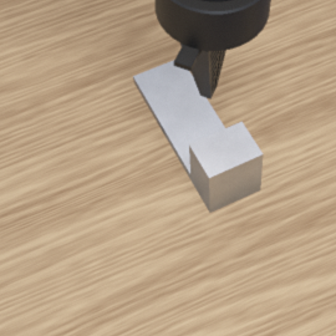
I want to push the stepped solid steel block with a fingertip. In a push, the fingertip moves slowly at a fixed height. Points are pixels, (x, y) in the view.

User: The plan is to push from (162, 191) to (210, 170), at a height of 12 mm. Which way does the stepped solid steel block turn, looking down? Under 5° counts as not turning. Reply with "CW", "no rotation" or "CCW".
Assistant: CCW
